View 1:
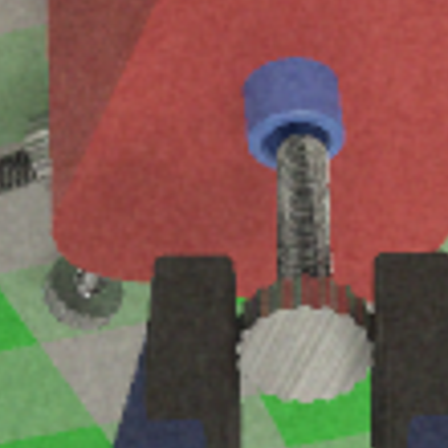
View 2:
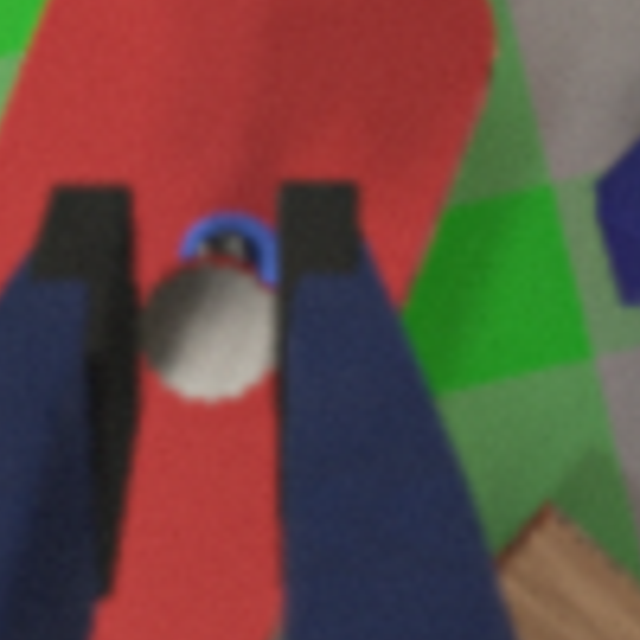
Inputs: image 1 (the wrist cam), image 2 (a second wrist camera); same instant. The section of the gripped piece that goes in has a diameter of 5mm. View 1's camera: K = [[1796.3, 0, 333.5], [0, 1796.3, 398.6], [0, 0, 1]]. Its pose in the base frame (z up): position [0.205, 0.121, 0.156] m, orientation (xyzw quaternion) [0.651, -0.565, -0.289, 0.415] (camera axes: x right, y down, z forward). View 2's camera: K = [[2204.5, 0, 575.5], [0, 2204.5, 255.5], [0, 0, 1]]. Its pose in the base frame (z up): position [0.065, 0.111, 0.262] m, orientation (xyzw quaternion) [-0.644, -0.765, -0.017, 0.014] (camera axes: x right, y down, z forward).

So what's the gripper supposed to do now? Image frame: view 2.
Swing the gripped piece's back end 4° left and 13° toward the top of the picture, pivoting on its tip. Move the gripped piece 0.6 mm toward the bottom of the picture. Then guide it straight in.
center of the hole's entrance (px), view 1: (296, 144)
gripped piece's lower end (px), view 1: (302, 153)
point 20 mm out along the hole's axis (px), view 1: (314, 321)
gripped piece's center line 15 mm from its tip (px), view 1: (303, 260)
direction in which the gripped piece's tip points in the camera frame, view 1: [-0.02, -0.74, 0.68]
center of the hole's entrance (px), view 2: (227, 261)
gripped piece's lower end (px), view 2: (221, 255)
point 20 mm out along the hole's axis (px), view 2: (201, 264)
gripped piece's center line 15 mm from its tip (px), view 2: (215, 295)
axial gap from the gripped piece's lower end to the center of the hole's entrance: 0.7 mm
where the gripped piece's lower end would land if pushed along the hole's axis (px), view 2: (222, 255)
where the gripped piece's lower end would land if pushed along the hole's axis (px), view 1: (301, 147)
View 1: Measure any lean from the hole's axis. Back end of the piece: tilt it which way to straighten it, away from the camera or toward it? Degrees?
Away from the camera, 14°
